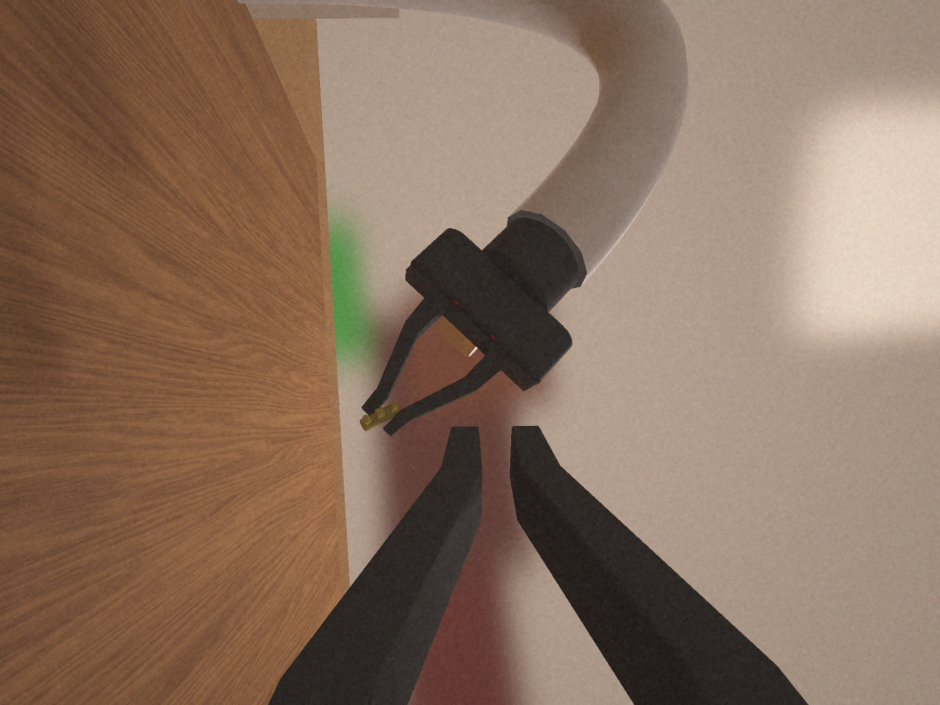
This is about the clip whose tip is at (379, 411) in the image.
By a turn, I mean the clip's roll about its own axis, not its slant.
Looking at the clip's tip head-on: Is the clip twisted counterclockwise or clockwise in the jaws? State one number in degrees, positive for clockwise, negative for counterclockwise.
19
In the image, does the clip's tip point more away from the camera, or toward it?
Toward
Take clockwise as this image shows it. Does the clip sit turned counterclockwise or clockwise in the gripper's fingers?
Clockwise
